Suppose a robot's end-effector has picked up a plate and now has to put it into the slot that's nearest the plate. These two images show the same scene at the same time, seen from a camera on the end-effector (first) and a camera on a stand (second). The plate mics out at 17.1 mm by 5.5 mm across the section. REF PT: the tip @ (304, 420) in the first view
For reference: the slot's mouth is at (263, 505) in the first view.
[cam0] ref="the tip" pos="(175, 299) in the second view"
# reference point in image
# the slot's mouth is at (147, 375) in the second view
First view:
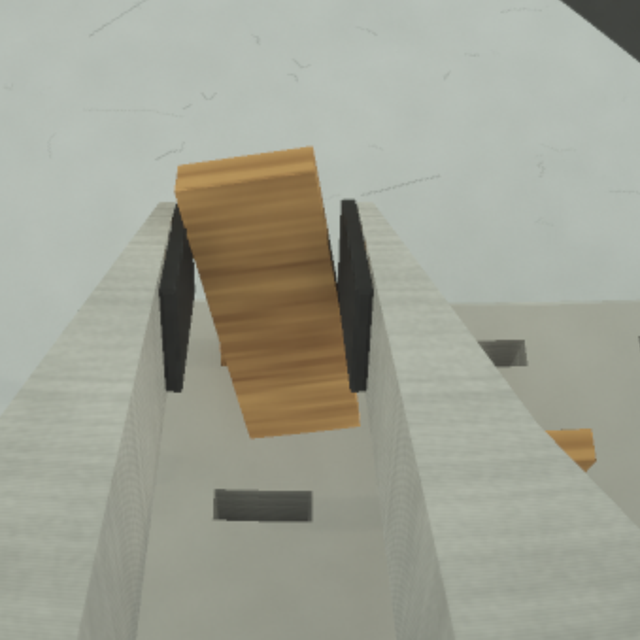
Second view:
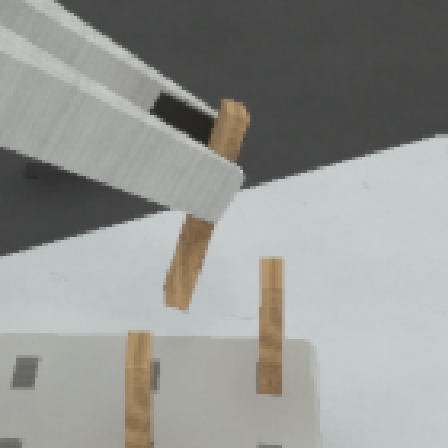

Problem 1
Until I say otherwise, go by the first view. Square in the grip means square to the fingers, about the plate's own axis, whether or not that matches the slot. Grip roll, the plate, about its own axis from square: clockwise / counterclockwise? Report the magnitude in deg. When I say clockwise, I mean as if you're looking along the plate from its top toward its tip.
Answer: 0.4° clockwise
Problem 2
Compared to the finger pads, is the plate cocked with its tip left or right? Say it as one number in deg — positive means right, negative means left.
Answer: 10.2
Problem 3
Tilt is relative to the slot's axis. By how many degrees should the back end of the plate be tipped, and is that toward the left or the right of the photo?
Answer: 11.7°, toward the right.
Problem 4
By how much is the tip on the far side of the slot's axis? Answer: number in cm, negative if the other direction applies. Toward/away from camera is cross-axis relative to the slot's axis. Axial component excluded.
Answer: 0.73
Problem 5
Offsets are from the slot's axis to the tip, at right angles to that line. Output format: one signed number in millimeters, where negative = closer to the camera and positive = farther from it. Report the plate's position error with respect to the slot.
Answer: 7.3
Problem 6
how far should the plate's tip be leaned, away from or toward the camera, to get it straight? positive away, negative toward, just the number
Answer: +16.3°
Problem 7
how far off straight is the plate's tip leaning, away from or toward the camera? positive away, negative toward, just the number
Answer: -16.3°
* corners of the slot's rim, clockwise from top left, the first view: (214, 489), (312, 491), (312, 522), (212, 520)
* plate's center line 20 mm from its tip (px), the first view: (283, 333)
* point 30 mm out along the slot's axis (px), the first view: (263, 449)
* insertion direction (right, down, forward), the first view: [-0.01, 0.64, 0.76]
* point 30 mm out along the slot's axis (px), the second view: (147, 266)
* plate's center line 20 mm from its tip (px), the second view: (199, 222)
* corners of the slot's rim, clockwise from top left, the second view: (137, 358), (160, 359), (157, 392), (133, 391)
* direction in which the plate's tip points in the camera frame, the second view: [-0.31, 0.91, 0.27]
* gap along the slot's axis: 2.44 cm
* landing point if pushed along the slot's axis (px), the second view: (174, 387)
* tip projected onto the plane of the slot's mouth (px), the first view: (298, 469)
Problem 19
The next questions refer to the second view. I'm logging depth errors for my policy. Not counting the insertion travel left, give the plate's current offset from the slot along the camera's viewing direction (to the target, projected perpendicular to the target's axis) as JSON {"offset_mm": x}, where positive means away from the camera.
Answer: {"offset_mm": -6.5}
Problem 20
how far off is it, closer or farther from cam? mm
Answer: closer, 6.5 mm
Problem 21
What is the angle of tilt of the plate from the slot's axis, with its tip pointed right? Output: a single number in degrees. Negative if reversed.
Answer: -17.0
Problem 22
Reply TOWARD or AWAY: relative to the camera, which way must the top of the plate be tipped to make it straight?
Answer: TOWARD
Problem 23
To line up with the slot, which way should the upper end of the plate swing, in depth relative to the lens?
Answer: Toward the lens
